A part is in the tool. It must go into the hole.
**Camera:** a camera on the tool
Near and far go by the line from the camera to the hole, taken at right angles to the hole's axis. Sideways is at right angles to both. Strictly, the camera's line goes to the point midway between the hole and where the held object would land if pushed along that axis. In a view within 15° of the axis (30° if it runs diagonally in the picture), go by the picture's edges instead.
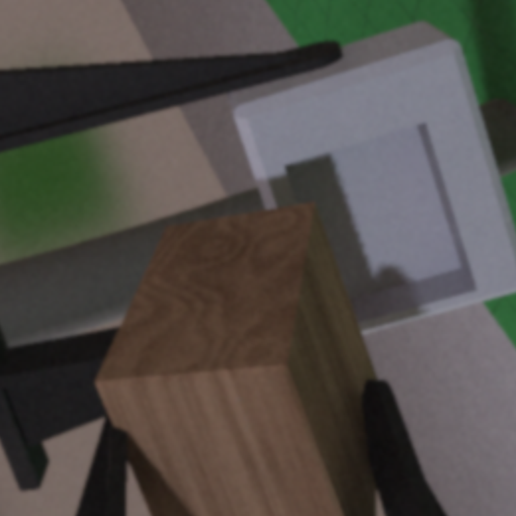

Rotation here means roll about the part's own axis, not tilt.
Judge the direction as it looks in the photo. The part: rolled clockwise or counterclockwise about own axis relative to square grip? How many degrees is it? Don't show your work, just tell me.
counterclockwise, 26°
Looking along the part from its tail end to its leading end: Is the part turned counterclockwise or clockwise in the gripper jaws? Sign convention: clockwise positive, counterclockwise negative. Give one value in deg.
-26
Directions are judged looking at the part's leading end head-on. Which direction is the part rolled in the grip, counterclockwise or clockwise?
clockwise
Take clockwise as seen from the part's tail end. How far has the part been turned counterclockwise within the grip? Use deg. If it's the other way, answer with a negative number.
26
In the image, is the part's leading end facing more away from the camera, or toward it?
away
